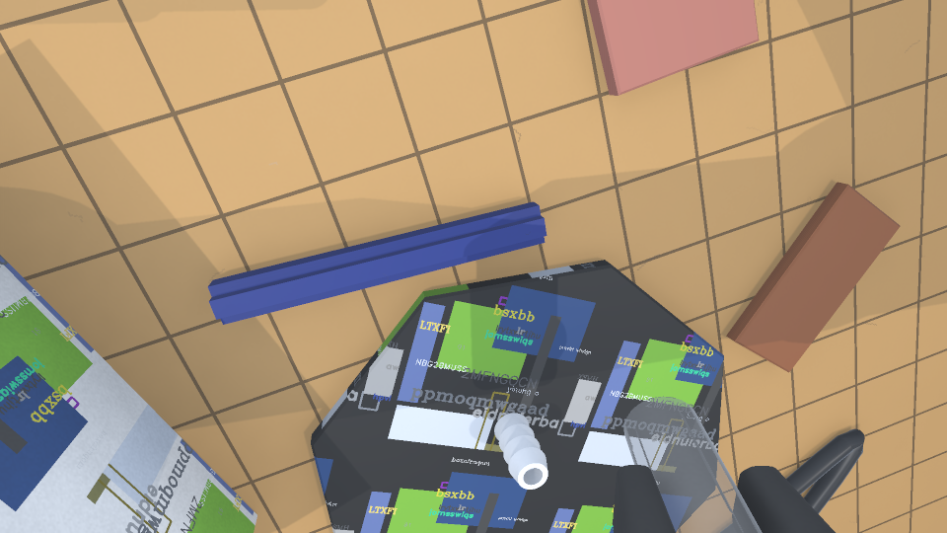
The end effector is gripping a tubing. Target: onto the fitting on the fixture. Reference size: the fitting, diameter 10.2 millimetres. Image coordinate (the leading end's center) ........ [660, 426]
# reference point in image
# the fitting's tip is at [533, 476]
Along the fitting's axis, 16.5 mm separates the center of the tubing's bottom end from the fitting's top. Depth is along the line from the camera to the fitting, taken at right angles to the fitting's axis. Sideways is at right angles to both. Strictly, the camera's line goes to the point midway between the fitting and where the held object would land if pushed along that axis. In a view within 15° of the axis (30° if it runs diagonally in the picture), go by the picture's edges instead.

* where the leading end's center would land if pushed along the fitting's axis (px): [625, 386]
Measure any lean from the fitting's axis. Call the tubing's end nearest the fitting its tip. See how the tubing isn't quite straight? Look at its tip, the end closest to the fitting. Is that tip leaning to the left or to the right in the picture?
Right
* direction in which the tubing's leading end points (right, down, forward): [0.05, -0.36, 0.93]
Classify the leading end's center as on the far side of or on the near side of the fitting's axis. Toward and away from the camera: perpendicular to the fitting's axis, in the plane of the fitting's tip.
near side
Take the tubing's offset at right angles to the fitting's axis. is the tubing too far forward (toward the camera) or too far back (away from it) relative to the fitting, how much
too far forward, 8.5 mm
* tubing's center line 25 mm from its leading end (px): [701, 519]
